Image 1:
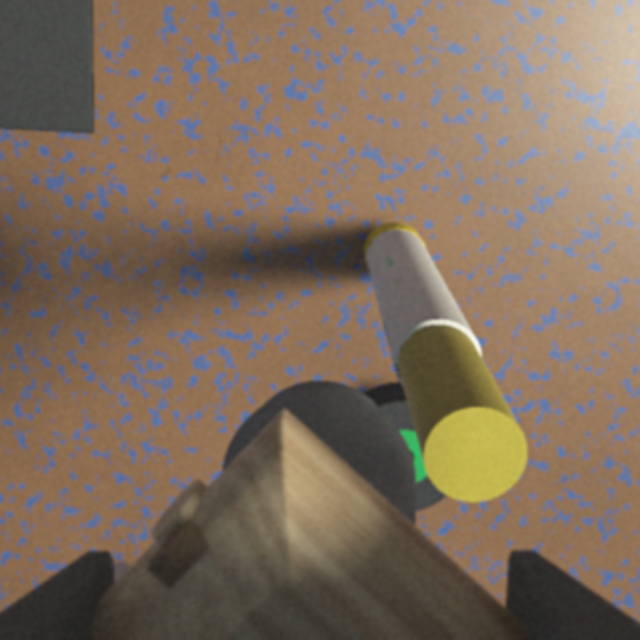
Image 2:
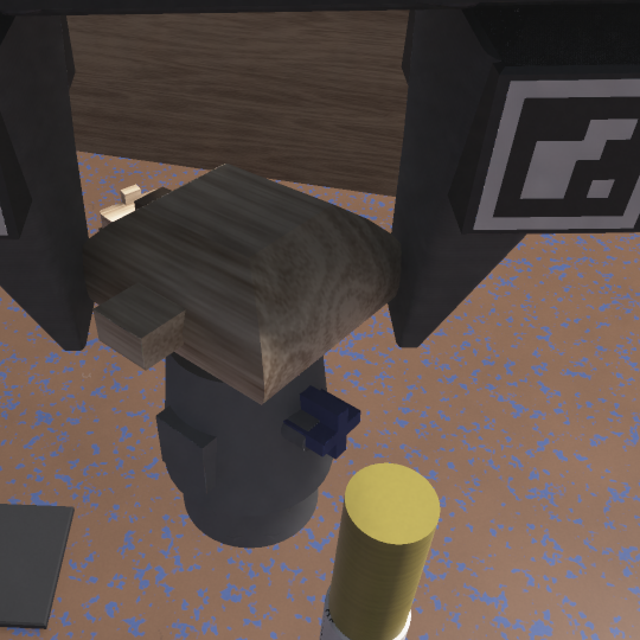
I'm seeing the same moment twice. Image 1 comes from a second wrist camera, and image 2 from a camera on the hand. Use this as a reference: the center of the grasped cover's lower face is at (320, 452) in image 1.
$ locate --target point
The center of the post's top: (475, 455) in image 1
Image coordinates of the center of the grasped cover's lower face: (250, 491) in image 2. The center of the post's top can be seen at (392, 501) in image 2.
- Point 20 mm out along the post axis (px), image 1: (505, 530)
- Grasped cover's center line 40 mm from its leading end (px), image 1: (312, 604)
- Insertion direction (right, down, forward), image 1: [0.00, -0.24, 0.97]
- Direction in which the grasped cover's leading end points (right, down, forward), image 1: [0.03, -0.14, 0.99]
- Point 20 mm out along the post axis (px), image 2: (409, 427)
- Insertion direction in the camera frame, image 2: [0.02, 0.73, 0.68]
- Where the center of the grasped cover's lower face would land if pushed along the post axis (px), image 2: (250, 496)
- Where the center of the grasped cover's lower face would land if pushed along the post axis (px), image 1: (320, 448)
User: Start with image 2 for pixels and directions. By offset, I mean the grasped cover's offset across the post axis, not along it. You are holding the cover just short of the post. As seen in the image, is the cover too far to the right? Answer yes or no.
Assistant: No
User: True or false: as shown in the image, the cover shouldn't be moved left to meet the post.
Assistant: True
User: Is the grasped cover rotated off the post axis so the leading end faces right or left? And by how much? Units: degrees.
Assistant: Right, 3°
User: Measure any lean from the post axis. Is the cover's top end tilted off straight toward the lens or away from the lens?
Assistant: Away from the lens, 5 degrees.
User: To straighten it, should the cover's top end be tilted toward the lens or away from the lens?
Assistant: Toward the lens, 5 degrees.
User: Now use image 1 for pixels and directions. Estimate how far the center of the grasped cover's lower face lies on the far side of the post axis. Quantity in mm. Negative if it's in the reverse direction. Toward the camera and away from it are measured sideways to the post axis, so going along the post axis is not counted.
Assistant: -6.3
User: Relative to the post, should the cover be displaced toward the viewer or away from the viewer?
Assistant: Away from the viewer
